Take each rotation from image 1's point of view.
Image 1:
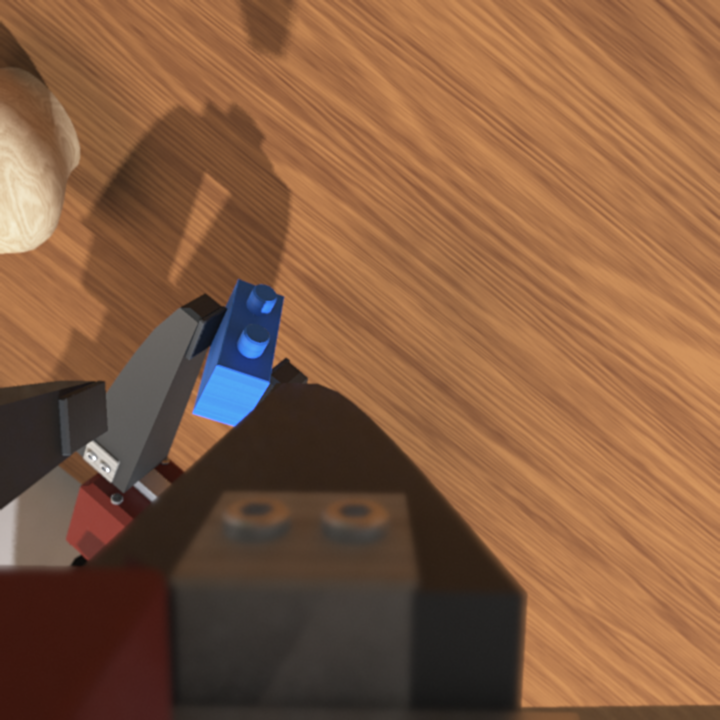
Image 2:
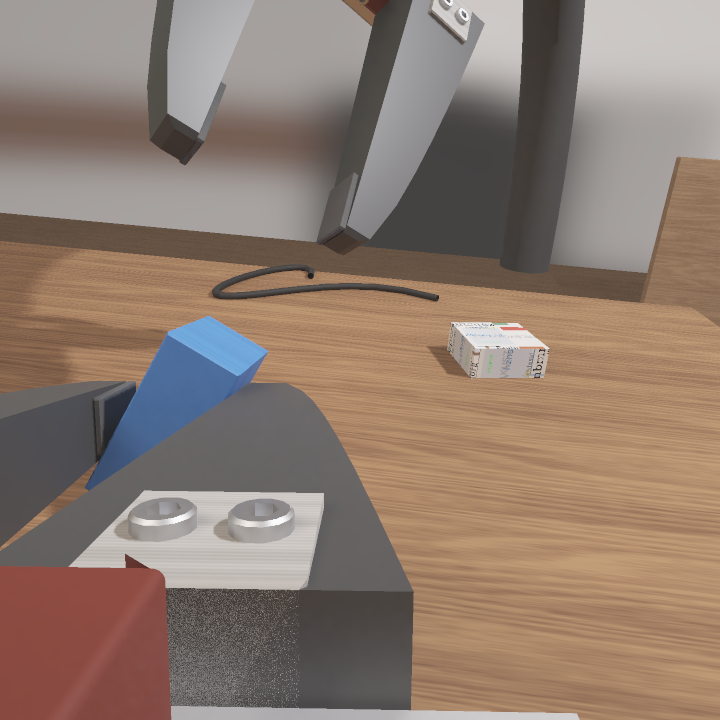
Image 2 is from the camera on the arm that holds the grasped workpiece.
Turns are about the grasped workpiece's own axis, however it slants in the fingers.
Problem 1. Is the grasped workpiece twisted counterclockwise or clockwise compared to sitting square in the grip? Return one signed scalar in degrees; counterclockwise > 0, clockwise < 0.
30
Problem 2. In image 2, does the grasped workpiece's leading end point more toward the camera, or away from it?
Away
